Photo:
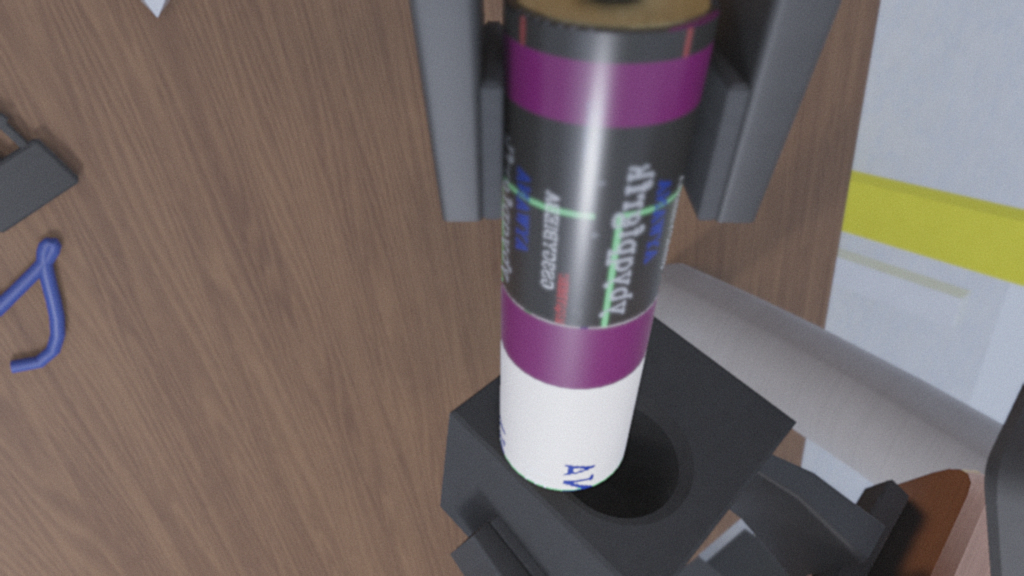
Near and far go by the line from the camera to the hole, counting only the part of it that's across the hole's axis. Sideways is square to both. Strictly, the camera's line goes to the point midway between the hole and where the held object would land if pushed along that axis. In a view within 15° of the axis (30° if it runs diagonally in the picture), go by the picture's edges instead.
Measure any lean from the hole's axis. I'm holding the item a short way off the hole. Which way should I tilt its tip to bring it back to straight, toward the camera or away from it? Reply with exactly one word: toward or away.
away

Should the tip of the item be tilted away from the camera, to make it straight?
Yes

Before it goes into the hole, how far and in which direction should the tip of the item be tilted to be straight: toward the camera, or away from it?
4° away from the camera

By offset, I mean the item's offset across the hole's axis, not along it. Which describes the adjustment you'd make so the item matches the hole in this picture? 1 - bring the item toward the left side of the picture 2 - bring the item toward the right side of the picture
2

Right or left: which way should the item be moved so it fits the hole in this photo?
right

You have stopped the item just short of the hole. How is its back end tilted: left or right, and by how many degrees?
Left, 9°
